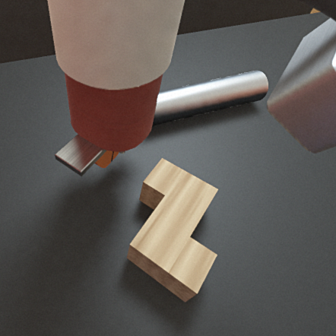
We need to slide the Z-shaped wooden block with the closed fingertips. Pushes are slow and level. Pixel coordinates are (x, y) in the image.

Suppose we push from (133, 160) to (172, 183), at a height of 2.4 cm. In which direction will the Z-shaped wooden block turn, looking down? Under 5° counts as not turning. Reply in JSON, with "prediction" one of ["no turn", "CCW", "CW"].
{"prediction": "CW"}
